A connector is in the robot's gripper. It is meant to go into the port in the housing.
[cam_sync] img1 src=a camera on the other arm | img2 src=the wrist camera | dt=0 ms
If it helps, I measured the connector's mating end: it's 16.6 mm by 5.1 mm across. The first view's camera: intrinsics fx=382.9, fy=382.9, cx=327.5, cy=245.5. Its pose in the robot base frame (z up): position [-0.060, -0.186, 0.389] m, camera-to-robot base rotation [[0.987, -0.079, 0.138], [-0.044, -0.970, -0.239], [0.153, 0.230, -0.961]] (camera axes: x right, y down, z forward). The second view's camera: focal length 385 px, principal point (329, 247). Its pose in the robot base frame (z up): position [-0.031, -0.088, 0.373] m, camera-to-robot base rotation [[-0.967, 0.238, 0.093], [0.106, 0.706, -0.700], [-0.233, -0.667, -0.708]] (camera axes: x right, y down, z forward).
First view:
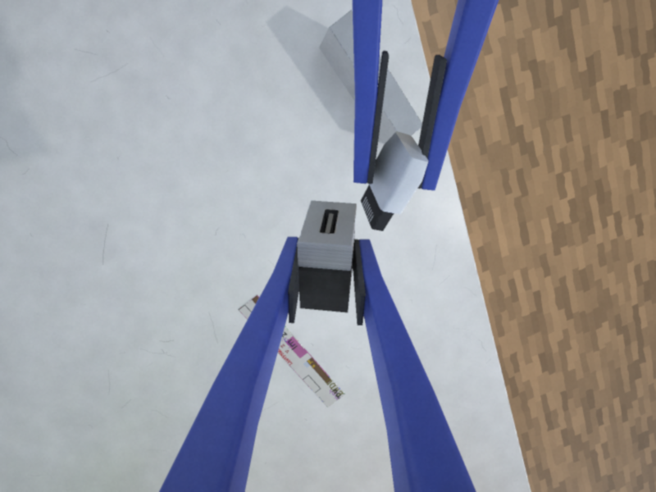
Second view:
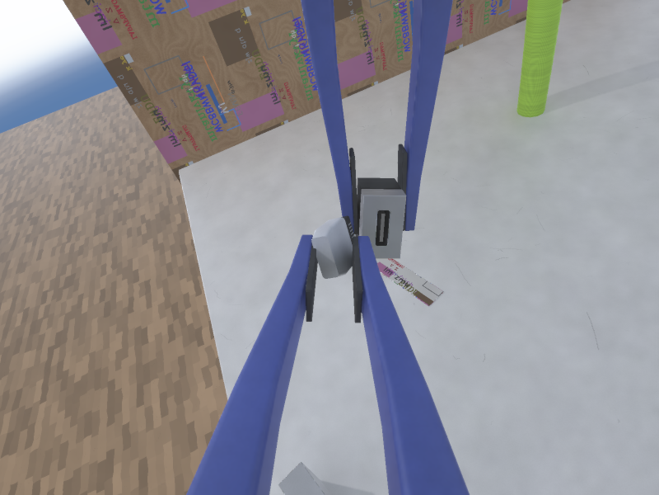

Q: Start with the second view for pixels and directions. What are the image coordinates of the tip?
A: (348, 234)
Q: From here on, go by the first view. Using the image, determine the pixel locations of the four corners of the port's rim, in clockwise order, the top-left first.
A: (325, 209), (338, 210), (334, 234), (319, 232)
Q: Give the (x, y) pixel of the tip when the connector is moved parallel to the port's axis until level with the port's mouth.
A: (370, 221)
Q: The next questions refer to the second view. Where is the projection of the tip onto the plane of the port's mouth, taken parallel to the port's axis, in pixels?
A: (348, 232)
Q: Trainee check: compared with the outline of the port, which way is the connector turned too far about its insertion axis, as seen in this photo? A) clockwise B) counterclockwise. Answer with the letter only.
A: B
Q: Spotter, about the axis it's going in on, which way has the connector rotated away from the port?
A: Counterclockwise
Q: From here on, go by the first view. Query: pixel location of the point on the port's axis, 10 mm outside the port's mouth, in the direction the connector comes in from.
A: (330, 196)
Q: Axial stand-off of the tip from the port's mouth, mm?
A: 2 mm
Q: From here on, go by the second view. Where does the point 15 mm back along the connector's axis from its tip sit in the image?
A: (337, 245)
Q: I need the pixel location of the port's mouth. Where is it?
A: (382, 228)
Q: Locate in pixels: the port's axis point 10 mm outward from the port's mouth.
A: (385, 237)
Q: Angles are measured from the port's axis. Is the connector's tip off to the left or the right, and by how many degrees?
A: The right, 19°
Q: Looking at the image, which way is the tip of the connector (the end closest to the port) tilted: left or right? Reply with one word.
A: right
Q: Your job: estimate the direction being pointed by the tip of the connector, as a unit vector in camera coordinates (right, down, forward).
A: [0.34, -0.33, 0.88]
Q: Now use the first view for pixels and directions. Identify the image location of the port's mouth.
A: (329, 220)
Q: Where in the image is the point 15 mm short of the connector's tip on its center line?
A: (390, 182)
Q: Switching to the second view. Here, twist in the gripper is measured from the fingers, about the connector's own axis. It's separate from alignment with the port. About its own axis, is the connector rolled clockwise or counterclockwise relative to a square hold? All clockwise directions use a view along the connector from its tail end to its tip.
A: counterclockwise
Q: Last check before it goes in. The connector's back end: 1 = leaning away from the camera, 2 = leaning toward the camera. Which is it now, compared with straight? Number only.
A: 2
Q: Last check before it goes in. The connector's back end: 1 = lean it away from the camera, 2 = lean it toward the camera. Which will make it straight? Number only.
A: 1
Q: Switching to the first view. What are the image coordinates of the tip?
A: (371, 215)
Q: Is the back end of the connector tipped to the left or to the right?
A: right
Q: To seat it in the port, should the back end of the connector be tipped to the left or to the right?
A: left
